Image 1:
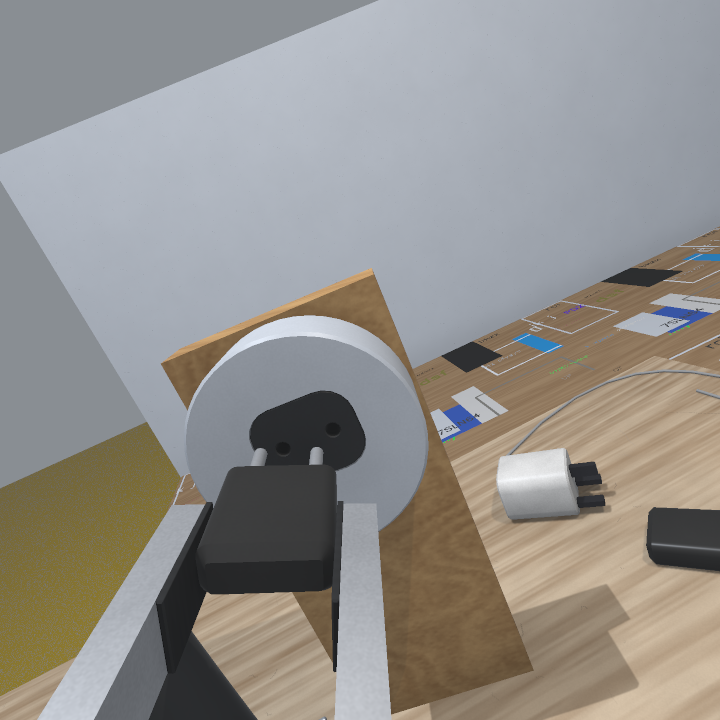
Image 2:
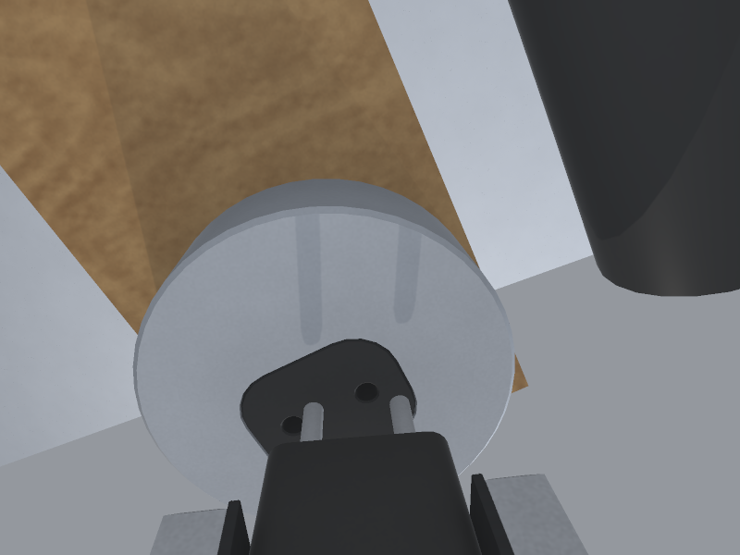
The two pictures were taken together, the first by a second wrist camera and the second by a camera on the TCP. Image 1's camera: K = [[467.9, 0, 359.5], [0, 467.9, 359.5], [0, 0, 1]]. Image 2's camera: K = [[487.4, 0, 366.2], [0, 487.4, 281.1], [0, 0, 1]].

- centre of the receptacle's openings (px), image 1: (307, 439)
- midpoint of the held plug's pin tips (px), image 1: (289, 452)
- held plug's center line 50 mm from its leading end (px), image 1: (268, 561)
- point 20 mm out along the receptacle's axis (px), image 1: (301, 469)
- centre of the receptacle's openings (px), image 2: (329, 409)
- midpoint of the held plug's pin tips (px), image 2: (356, 405)
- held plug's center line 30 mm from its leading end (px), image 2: (362, 515)
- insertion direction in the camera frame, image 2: [-0.09, -0.40, 0.91]
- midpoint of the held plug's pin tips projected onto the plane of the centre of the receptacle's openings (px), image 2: (355, 396)
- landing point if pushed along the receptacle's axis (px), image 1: (290, 447)
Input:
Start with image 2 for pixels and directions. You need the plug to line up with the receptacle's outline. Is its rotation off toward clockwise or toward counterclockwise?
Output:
It's off toward clockwise.
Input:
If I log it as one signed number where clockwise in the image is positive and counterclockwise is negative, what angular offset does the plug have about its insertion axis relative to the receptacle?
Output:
23°
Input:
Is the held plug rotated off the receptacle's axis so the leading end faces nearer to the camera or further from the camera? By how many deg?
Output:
further, 3°
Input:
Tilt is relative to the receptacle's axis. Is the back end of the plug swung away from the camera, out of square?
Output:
No
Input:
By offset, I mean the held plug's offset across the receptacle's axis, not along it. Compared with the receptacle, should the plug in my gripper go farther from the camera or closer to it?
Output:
It should go farther from the camera.
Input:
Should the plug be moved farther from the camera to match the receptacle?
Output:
Yes
